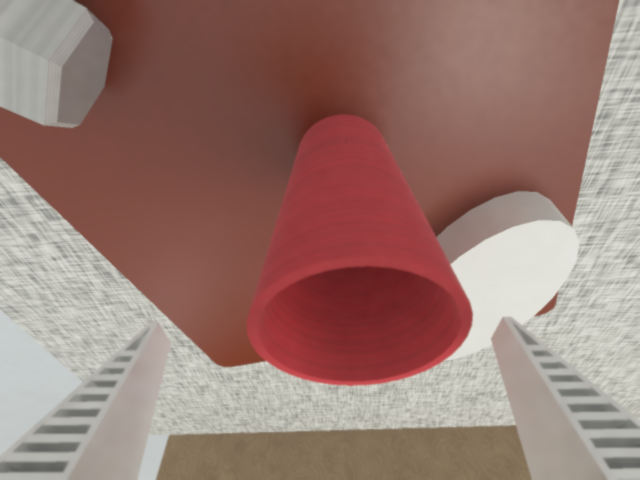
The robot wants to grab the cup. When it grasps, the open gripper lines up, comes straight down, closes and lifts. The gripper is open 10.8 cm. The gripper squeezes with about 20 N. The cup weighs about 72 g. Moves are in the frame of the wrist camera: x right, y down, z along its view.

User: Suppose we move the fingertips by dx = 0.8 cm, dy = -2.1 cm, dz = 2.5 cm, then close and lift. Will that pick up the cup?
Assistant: Yes.

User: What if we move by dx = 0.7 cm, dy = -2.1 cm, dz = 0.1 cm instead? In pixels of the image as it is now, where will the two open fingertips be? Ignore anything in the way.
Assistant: (188, 267) and (517, 261)

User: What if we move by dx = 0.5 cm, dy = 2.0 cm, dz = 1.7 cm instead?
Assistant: (197, 373) and (485, 369)
